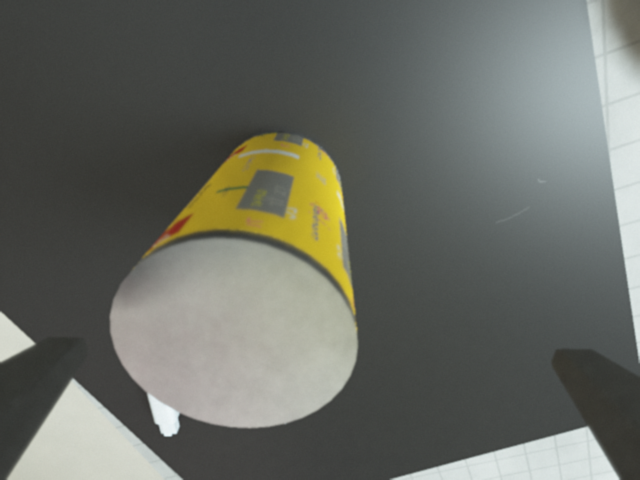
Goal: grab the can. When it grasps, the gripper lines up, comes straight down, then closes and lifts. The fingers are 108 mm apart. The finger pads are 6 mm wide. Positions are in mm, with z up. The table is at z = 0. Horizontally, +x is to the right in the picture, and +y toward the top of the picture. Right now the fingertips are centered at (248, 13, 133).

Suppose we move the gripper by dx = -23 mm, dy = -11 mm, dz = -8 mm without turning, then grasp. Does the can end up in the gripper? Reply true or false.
false

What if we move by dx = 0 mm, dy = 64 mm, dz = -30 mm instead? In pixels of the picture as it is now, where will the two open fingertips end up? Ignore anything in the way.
(79, 32) and (564, 41)

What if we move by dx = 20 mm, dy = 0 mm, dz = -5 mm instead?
(181, 332) and (627, 342)

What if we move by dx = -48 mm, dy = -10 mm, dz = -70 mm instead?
(73, 242) and (337, 248)

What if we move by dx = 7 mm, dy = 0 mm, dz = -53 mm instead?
(189, 240) and (492, 246)

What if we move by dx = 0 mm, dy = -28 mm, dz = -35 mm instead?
(166, 334) and (476, 341)

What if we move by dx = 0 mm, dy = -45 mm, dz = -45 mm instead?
(183, 352) and (459, 359)

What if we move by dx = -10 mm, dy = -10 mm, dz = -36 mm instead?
(126, 290) and (454, 297)
